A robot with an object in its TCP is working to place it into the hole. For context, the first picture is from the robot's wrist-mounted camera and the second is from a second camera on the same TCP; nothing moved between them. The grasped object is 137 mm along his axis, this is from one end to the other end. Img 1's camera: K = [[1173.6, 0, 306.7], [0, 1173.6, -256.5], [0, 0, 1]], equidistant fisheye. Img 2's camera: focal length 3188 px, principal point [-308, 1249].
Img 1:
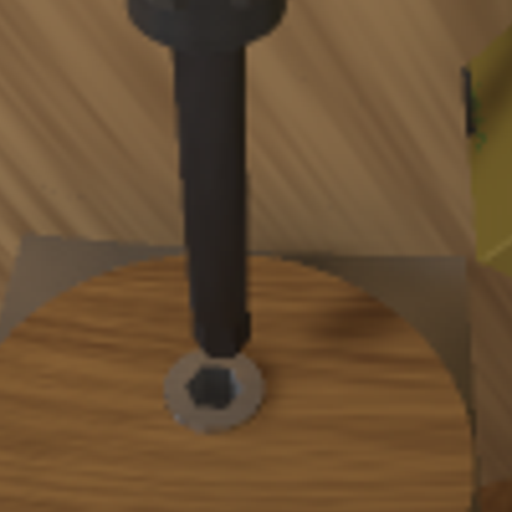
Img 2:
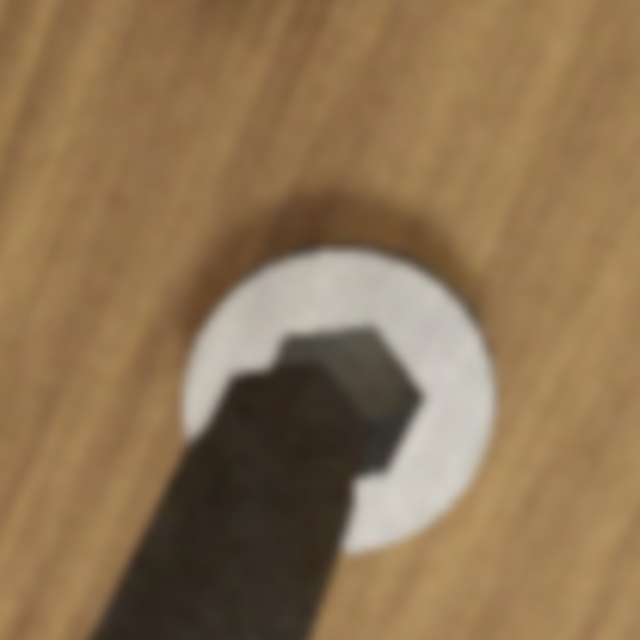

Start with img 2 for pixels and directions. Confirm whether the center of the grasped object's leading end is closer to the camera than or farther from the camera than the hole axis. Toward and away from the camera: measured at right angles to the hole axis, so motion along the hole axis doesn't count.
Closer
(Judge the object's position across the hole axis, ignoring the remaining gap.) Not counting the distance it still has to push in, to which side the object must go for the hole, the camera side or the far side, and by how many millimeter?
To the far side, 1.9 mm.
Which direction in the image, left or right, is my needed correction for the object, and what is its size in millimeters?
Right, 1.9 mm
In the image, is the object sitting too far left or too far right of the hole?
Left
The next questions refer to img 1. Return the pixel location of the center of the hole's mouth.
[213, 387]
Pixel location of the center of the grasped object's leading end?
[221, 339]
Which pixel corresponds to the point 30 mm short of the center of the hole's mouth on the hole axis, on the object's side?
[204, 293]
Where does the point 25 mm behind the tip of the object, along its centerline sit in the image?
[217, 253]
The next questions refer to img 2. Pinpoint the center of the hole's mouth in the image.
[336, 405]
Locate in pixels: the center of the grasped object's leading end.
[287, 438]
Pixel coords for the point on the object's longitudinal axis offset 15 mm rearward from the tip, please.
[249, 529]
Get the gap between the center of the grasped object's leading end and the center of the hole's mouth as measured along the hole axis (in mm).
13.3
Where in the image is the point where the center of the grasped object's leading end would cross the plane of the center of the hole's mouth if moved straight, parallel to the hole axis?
[317, 364]
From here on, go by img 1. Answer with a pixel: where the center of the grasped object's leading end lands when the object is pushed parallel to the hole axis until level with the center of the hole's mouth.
[224, 378]
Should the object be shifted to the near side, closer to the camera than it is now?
Yes
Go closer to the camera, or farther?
Closer.
